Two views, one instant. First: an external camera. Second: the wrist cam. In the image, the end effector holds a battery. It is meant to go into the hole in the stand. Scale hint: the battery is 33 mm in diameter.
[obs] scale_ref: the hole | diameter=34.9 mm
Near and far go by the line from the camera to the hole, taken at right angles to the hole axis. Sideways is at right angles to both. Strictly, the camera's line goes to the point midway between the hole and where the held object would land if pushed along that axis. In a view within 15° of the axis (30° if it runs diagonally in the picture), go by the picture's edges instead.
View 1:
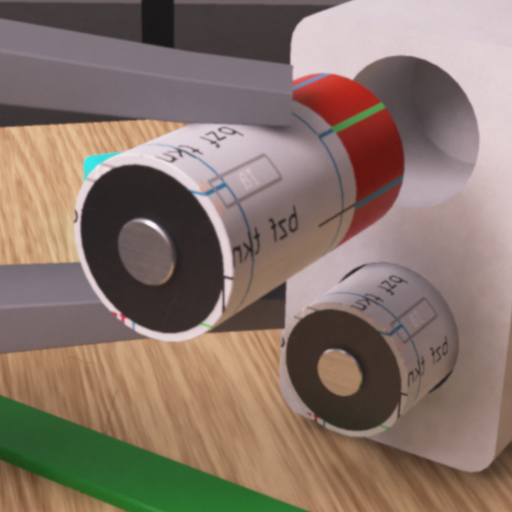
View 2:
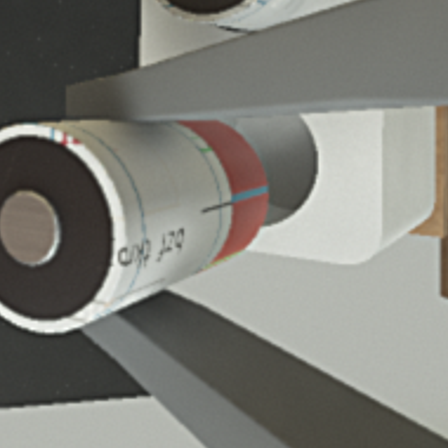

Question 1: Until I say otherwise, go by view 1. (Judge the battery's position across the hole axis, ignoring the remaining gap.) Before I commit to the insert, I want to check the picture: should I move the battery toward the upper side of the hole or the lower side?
Move it toward the lower side in the picture.
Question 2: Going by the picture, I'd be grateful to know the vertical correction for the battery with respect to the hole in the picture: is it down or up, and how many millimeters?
Down, 3.8 mm
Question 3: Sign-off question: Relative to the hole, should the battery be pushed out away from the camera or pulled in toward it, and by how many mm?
Out away from the camera, 2.1 mm
